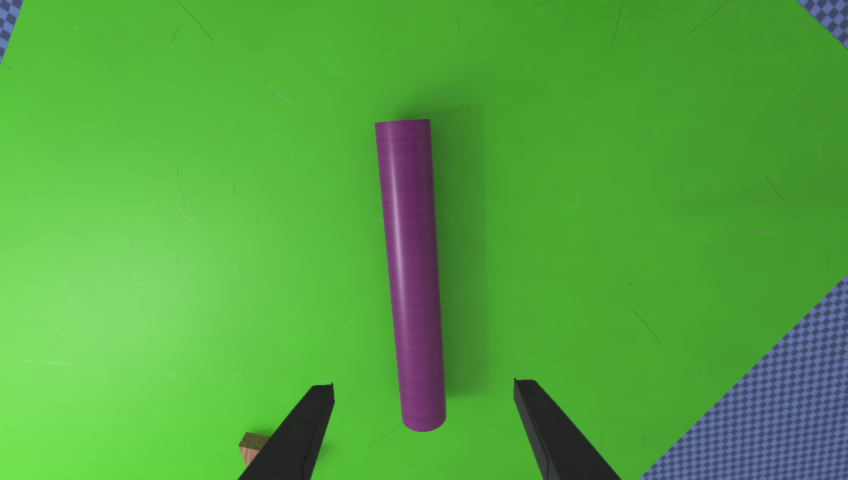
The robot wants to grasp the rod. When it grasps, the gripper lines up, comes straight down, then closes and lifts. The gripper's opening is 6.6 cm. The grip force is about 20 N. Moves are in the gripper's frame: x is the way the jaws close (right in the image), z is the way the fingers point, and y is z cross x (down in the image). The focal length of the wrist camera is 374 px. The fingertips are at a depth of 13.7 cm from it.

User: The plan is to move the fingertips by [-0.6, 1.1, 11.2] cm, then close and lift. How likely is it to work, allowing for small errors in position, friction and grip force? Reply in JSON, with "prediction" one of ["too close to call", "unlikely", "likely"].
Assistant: {"prediction": "unlikely"}

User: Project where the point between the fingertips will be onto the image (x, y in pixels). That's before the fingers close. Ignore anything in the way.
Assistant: [413, 295]

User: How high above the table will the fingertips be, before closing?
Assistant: 3.3 cm

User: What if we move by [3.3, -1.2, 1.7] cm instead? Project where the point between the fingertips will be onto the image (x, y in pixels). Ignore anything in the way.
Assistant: [505, 334]

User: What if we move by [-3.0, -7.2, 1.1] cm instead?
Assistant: [332, 192]

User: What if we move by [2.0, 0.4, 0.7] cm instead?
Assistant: [474, 387]

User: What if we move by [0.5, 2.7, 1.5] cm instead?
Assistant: [436, 420]

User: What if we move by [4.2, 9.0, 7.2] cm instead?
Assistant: [493, 438]

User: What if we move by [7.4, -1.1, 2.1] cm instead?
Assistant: [601, 330]

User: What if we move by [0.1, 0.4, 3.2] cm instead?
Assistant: [424, 352]
